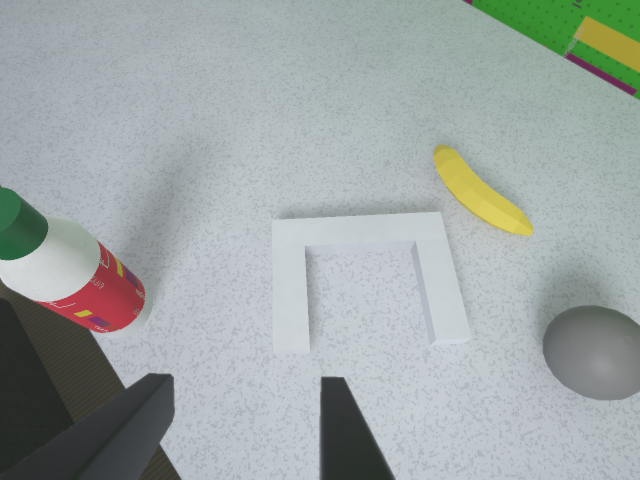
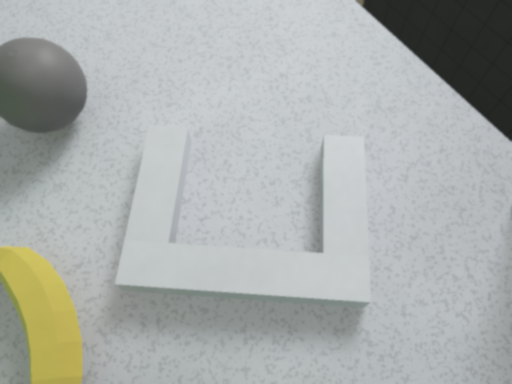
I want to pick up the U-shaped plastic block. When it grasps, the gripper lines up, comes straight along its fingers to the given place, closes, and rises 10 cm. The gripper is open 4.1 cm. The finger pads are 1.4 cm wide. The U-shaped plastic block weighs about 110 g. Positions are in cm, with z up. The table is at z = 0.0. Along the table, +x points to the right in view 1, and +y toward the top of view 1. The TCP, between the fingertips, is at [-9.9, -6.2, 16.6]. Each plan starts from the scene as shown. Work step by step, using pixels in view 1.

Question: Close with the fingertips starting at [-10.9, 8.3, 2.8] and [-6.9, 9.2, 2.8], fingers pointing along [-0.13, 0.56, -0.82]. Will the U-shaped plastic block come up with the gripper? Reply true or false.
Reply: Open fingertips: [278, 216] and [329, 206]
Their height above the table: 2.8 cm
Way in: clear.
Between the pads: nothing. They close 0.9 cm short of it.
Answer: false

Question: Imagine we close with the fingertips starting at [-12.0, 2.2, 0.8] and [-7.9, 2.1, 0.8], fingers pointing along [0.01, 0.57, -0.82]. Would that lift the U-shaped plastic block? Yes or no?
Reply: Open fingertips: [262, 299] and [316, 300]
Their height above the table: 0.8 cm
Way in: clear.
The fingers overlap it by 1.5 cm from their tips.
Width at the pads: 2.6 cm
Once gripped, the pads press on it head-on.
Weight: about 110 g
Center of mass: [361, 264]
The pads can hold that.
Answer: Yes

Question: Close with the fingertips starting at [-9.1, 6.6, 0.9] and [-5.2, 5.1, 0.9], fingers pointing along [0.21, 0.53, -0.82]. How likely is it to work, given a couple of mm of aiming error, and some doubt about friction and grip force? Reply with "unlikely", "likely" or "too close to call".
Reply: Open fingertips: [302, 246] and [351, 263]
Their height above the table: 0.9 cm
Way in: a finger hits the U-shaped plastic block at [296, 254].
Answer: unlikely

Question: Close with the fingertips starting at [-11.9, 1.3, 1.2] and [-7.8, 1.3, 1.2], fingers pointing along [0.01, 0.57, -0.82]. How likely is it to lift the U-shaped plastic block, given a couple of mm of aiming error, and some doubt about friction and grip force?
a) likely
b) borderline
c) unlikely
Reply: Open fingertips: [261, 309] and [317, 310]
Their height above the table: 1.2 cm
Way in: clear.
The fingers overlap it by 1.1 cm from their tips.
Width at the pads: 2.5 cm
Once gripped, the pads press on it head-on.
Weight: about 110 g
Center of mass: [361, 264]
The pads can hold that.
Answer: a

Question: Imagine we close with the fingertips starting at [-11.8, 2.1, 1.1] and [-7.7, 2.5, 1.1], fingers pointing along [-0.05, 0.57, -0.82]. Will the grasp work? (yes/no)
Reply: Open fingertips: [264, 298] and [319, 294]
Their height above the table: 1.1 cm
Way in: clear.
The fingers overlap it by 1.2 cm from their tips.
Width at the pads: 2.5 cm
Once gripped, the pads press on it head-on.
Weight: about 110 g
Center of mass: [361, 264]
The pads can hold that.
Answer: yes
